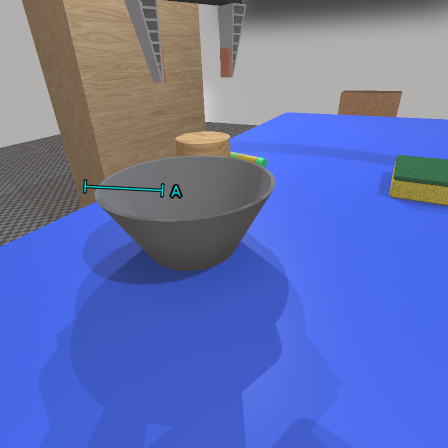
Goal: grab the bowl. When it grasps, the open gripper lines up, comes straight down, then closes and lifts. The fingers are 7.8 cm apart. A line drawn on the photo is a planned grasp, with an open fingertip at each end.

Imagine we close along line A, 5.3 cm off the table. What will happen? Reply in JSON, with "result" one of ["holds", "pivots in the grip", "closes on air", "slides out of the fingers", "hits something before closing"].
{"result": "pivots in the grip"}
